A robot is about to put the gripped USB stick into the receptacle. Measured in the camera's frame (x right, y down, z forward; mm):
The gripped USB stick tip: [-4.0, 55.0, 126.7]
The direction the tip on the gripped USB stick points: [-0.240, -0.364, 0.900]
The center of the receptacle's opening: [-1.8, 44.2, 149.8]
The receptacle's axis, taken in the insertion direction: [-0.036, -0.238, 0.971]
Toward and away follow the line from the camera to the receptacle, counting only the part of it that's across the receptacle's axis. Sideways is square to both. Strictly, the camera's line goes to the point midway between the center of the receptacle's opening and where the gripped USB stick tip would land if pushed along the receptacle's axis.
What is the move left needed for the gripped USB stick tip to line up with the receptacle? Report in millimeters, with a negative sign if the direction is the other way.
-3.2
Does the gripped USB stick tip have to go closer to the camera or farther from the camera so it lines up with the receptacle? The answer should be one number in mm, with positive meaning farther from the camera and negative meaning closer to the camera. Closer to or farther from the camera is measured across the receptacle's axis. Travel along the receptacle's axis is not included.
-4.9
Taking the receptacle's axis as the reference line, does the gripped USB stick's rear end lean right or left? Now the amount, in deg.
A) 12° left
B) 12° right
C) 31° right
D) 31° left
B
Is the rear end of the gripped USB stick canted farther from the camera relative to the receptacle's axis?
yes
